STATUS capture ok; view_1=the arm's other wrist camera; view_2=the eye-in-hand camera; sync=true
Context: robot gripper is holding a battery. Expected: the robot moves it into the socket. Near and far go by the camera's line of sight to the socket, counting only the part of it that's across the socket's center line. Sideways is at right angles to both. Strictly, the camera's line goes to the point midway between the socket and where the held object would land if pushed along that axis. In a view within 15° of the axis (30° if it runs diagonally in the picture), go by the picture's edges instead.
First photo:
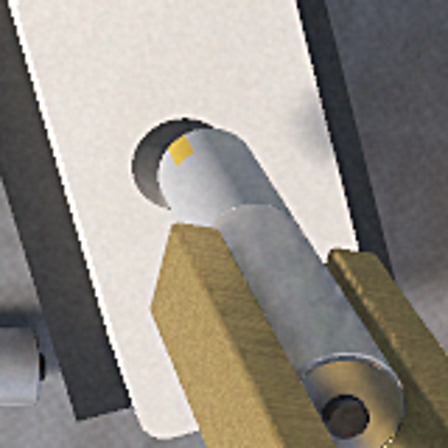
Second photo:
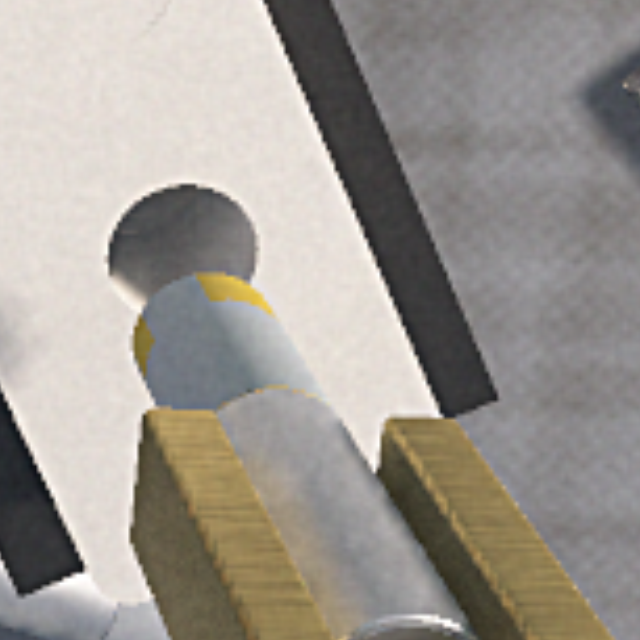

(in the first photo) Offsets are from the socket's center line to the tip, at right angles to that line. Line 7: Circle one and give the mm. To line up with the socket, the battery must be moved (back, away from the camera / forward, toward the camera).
Back, away from the camera, 2.2 mm
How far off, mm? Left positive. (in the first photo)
-2.0 mm
